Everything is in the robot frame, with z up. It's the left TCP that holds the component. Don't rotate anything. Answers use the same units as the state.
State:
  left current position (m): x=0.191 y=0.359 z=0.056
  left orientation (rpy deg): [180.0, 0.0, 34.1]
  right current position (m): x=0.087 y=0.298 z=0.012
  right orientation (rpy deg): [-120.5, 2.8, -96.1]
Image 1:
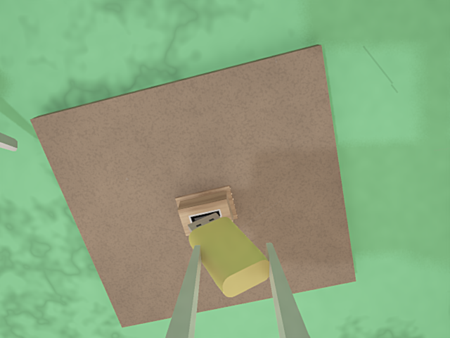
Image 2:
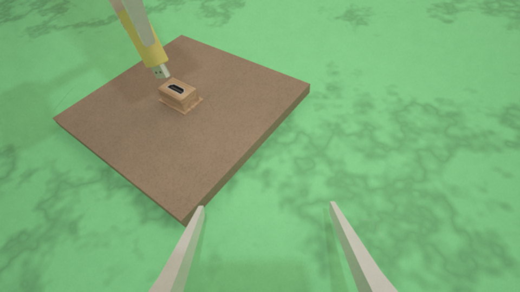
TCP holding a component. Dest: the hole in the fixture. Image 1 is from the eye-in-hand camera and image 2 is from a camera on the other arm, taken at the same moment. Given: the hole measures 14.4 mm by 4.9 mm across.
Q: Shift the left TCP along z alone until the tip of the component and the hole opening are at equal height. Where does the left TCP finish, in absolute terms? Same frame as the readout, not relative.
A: x=0.191 y=0.359 z=0.043
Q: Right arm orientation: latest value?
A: [-120.5, 2.8, -96.1]
